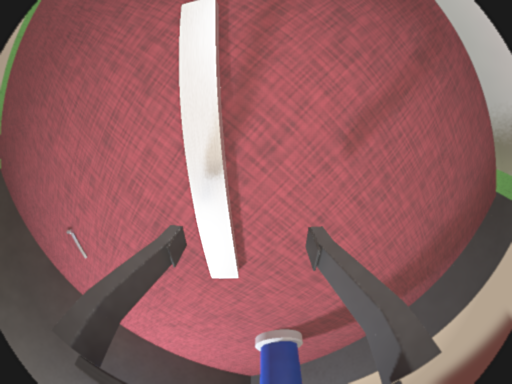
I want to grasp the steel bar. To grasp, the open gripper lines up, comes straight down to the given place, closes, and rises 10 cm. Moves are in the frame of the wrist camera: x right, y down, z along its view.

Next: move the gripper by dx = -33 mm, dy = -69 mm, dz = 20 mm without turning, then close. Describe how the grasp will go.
It's held firmly, and lifts cleanly.
